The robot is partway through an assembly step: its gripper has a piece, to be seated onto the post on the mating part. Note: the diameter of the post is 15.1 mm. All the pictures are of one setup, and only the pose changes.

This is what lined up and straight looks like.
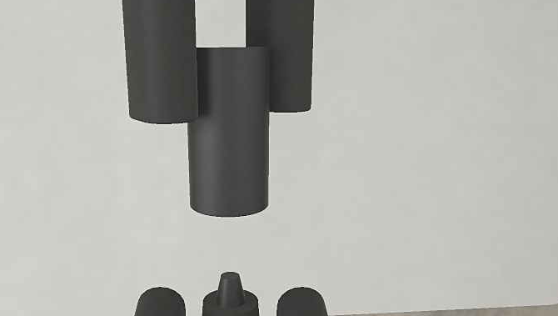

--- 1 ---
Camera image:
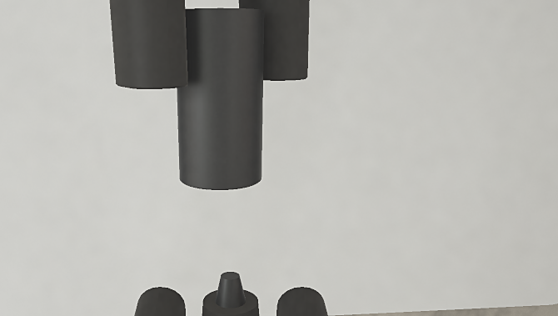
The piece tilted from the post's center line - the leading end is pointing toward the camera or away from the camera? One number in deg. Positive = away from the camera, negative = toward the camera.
+0.9
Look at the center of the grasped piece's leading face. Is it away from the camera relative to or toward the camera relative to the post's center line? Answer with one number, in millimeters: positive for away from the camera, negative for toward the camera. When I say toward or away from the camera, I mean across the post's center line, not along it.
-3.4
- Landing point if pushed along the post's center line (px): (222, 281)

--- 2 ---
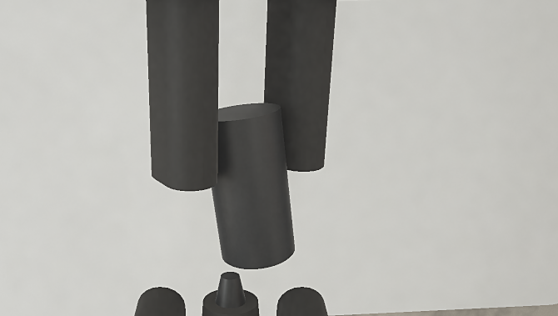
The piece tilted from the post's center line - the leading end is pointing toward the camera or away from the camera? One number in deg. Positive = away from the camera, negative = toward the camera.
+3.8
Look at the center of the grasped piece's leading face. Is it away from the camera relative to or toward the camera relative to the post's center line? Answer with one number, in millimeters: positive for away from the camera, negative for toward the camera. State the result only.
+4.8
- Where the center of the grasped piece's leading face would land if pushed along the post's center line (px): (258, 267)

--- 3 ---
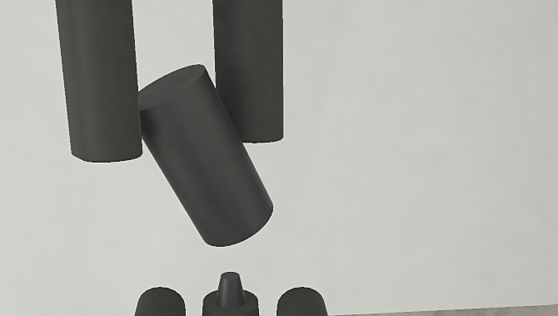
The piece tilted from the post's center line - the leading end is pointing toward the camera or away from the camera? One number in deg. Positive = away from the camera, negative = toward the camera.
+15.0
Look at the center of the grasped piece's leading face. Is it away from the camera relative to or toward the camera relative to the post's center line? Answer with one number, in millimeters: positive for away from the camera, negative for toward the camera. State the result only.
-1.2
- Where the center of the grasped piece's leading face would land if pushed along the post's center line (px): (238, 277)

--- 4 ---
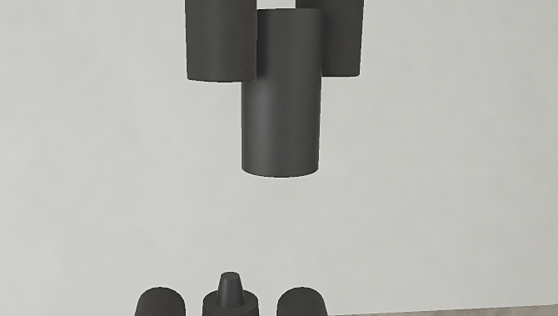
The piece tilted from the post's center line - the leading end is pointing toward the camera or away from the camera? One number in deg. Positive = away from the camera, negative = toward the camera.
0.0
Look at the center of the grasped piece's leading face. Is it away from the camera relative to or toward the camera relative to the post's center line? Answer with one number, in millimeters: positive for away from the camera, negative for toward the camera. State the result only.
+5.5
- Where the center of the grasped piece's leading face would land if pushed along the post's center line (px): (278, 266)

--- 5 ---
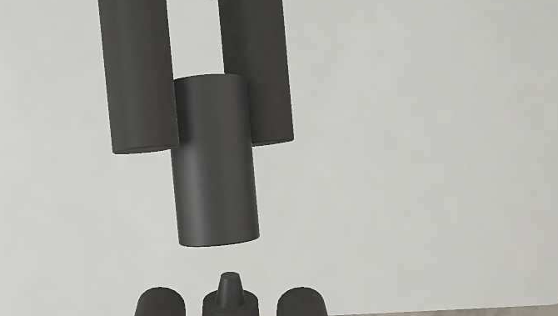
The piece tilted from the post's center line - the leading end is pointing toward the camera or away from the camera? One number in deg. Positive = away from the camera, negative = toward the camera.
-13.8
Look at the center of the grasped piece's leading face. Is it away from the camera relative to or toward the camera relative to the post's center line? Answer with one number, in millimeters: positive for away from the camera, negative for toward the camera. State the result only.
-6.1
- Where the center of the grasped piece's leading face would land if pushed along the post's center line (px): (220, 287)

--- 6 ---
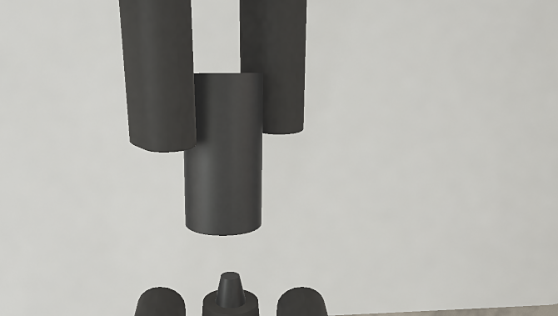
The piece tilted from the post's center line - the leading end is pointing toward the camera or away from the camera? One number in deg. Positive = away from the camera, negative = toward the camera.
-3.0
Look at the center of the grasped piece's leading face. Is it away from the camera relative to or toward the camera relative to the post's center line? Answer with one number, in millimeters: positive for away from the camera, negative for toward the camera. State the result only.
+2.3
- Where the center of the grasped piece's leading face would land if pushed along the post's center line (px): (224, 271)

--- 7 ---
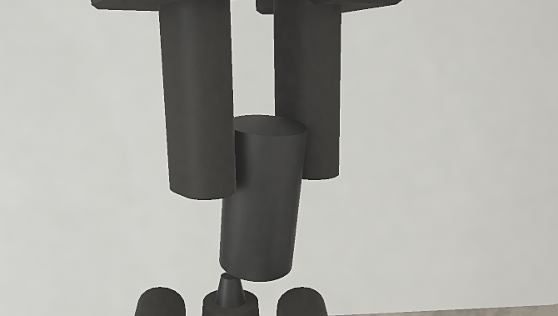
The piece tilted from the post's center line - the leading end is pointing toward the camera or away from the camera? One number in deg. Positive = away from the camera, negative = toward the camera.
+6.6
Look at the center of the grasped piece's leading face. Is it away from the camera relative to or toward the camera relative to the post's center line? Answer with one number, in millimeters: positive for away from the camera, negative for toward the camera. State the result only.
+4.6
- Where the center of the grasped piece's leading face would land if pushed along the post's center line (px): (255, 267)
